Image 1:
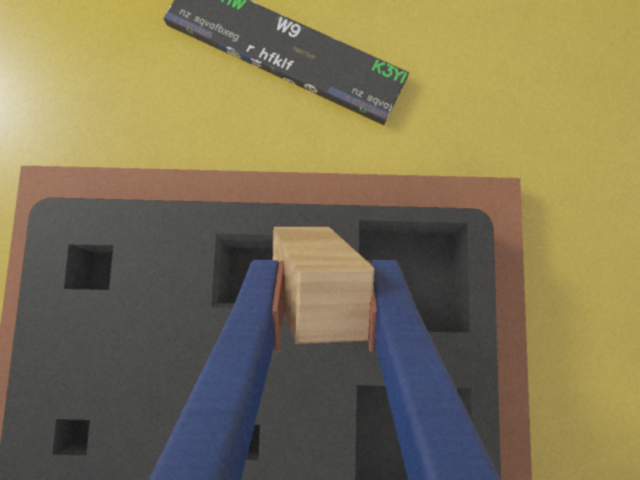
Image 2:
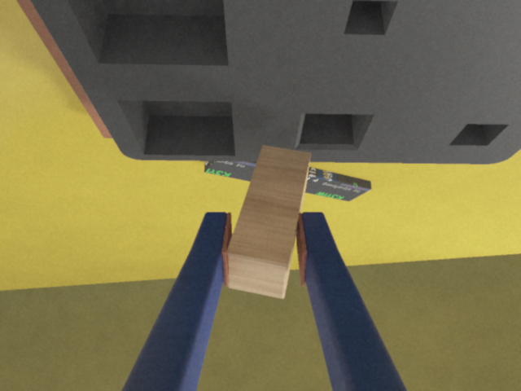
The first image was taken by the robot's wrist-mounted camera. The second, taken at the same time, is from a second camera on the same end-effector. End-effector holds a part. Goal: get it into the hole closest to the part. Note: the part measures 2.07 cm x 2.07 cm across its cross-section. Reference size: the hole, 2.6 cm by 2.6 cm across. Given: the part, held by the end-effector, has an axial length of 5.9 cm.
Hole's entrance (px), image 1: x=250, y=271
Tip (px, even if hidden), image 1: x=300, y=253
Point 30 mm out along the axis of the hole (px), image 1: x=238, y=261
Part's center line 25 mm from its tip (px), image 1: x=312, y=271
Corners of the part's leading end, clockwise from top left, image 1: x=275, y=228, x=326, y=228, x=324, y=277, x=274, y=278
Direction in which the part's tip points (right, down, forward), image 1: [-0.20, -0.22, 0.96]
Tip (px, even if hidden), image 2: x=285, y=166
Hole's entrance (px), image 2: x=331, y=133
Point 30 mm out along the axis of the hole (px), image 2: x=336, y=196
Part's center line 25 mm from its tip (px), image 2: x=274, y=206
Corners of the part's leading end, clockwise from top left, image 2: x=264, y=145, x=309, y=152, x=304, y=185, x=262, y=178
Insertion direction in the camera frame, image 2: [0.00, -0.92, 0.38]
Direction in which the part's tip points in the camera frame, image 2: [0.20, -0.69, 0.69]
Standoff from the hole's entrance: 13.8 mm
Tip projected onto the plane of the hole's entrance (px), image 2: x=284, y=139
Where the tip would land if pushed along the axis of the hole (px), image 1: x=302, y=258

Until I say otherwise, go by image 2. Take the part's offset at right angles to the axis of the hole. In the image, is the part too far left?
Yes

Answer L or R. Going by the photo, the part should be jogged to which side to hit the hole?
R

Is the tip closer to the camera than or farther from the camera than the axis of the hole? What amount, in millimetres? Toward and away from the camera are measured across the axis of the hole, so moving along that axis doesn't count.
2.6 mm farther

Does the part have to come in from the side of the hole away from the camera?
Yes

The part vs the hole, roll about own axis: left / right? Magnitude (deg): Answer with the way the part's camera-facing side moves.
1° left

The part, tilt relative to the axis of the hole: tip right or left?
Right

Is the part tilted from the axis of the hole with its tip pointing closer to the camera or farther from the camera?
Farther

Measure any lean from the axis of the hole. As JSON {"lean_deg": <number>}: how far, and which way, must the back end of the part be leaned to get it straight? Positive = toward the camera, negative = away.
{"lean_deg": -24}
